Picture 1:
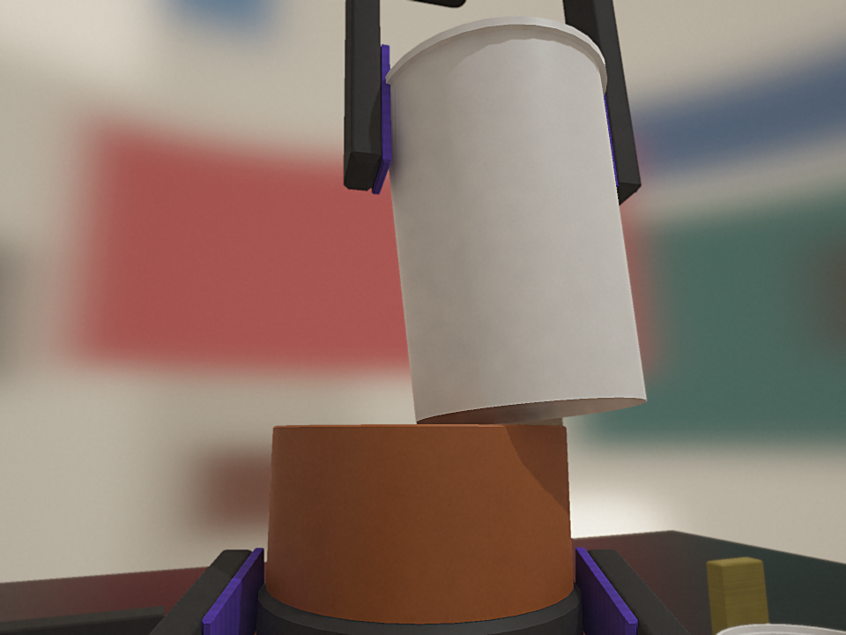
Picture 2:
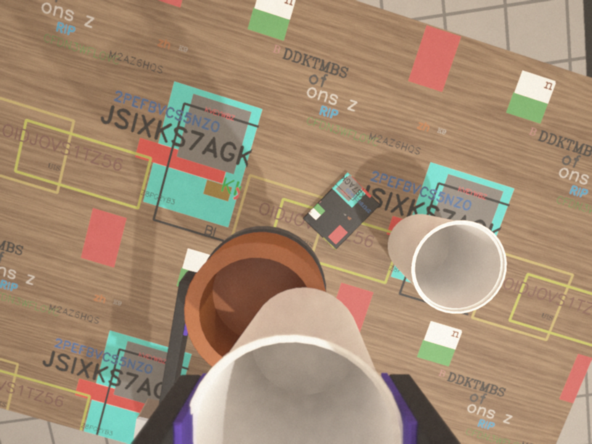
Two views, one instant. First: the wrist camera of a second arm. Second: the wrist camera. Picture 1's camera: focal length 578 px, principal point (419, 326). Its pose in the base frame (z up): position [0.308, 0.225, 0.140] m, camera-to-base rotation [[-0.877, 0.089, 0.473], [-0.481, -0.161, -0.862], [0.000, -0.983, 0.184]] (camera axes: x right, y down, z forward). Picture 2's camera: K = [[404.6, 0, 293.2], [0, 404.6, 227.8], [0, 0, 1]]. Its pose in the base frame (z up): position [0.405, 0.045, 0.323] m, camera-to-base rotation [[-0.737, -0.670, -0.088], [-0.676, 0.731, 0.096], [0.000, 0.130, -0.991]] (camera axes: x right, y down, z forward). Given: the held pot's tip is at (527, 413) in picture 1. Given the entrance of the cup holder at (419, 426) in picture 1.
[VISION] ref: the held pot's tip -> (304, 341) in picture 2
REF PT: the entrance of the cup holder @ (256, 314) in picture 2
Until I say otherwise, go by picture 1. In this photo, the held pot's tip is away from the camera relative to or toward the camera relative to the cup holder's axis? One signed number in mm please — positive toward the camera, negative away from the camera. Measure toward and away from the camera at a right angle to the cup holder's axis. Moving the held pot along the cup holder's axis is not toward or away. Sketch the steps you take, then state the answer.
Picture 1: tip at (527, 413), cup holder at (419, 426)
Picture 2: tip at (304, 341), cup holder at (256, 314)
Let g be the gap along the axis, d the offset away from picture 1's camera, and s the offset to the right in picture 1
s ≈ 24.8 mm
In picture 1 it looks 2.8 mm out along the axis: 1.0 g - 0.01 d = 2.8
In picture 2 it looks 6.8 mm out along the axis: 0.35 g - 0.94 d + 0.06 s = 6.8
Solving: g = 2.8 mm, d = -4.6 mm
Answer: 4.6

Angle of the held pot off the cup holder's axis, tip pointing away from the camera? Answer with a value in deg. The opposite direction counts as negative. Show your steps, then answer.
Tip at (527, 413)
50 mm back along its center line: (502, 209)
If it were straight, that would be at (520, 203)
The difference has a component of 4.3 px away from the camera
At about 1.61 px/mm, that's 4.3 / 1.61 = 2.7 mm
Its rear end leans asin(2.7 / 50) = 3° that way, so its tip points toward the camera
Answer: -3

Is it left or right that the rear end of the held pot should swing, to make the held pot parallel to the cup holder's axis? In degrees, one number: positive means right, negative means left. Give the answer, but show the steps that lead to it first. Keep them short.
Tip at (527, 413)
50 mm back along its center line: (502, 209)
If it were straight, that would be at (520, 203)
The difference has a component of 17.7 px left
At about 4.16 px/mm, that's 17.7 / 4.16 = 4.3 mm
Its rear end leans asin(4.3 / 50) = 5° that way, so its tip points right
Answer: 5

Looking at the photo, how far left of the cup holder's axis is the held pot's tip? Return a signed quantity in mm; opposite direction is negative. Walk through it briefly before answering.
Tip at (527, 413), cup holder at (419, 426)
Gap along the axis ≈ 2.7 mm
Pushed straight in, it lands at (528, 426)
Its miss has a component of 108.4 px right
Scale that way ≈ 4.38 px/mm
Offset = 108.4 / 4.38 = 24.7 mm
Answer: -24.7
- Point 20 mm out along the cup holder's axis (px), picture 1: (419, 342)
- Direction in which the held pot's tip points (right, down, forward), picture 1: [0.08, 0.97, -0.24]
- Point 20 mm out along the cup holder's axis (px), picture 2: (252, 330)
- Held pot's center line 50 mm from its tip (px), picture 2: (298, 391)
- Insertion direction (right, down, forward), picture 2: [0.00, -0.13, 0.99]
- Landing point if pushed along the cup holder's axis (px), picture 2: (304, 339)

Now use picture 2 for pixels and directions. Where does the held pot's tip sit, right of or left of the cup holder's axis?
Right

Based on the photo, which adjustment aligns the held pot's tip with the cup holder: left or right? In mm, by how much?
Left, 23.0 mm
